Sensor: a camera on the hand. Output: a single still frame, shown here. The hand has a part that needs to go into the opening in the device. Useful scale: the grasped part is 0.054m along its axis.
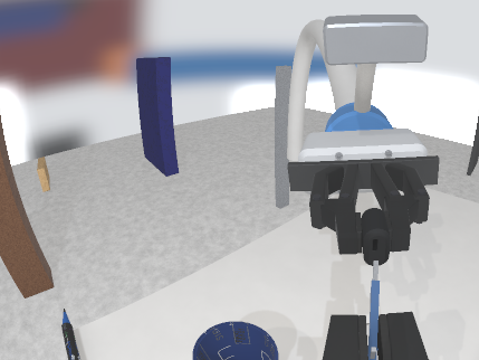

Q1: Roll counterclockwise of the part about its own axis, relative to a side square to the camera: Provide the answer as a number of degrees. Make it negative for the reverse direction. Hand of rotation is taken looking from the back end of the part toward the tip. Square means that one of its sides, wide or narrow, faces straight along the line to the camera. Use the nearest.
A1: -3
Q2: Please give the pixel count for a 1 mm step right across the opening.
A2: 2.4
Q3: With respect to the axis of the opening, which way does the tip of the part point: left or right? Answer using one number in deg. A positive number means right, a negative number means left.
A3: 7
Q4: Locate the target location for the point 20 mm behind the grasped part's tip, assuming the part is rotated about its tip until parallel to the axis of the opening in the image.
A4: [380, 302]
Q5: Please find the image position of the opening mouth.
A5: [375, 245]
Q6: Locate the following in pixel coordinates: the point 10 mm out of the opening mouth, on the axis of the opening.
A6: [377, 261]
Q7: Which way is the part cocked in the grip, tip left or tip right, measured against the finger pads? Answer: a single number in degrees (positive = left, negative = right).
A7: -5
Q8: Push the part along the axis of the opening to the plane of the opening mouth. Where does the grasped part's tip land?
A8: [373, 250]
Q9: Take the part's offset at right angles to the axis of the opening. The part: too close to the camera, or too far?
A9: Too far
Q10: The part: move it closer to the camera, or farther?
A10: Closer
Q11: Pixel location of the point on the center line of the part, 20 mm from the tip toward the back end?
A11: [374, 307]
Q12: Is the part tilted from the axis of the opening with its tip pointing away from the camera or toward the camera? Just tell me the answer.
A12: Toward
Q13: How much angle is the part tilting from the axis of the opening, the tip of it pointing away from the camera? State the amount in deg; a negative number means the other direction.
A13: -9
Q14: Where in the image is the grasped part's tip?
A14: [375, 264]
